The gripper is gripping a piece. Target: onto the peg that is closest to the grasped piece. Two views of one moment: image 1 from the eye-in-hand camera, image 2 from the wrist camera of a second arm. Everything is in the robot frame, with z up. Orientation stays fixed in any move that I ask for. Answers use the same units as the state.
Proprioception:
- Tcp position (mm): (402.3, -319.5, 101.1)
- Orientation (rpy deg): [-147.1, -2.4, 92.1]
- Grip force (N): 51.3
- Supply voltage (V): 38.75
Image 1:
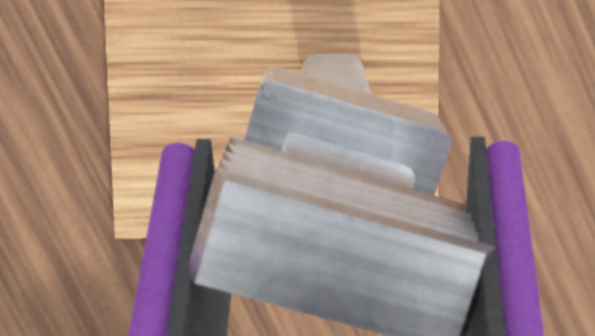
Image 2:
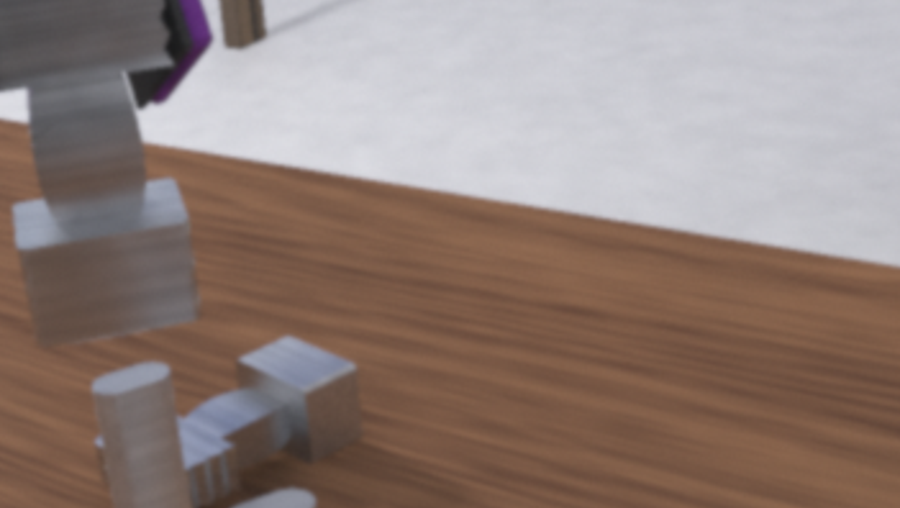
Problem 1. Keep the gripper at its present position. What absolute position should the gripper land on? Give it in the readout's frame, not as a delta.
(402.3, -319.5, 101.1)
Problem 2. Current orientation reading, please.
[-147.1, -2.4, 92.1]
